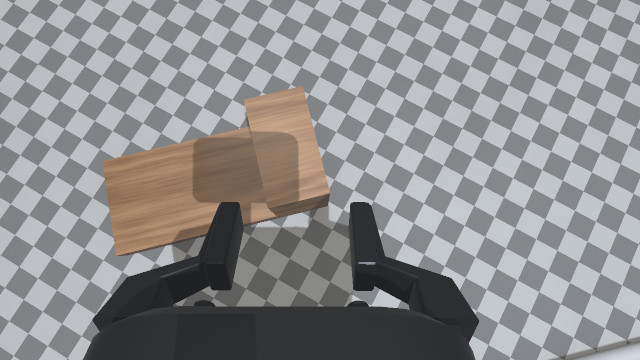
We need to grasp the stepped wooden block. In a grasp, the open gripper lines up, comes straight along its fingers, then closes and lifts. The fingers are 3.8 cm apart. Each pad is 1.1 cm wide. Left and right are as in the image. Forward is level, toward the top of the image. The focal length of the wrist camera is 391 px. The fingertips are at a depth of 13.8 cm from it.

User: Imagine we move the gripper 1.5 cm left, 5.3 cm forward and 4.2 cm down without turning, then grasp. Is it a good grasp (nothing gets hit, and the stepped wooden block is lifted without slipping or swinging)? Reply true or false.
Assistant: false

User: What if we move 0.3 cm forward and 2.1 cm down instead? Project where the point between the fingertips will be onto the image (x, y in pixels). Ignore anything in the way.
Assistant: (298, 212)

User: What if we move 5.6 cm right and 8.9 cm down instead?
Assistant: (401, 230)

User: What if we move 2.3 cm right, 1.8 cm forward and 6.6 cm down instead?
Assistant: (347, 193)

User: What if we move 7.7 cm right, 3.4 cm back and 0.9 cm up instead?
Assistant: (535, 320)

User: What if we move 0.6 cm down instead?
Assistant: (296, 217)

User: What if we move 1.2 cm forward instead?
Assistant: (296, 182)
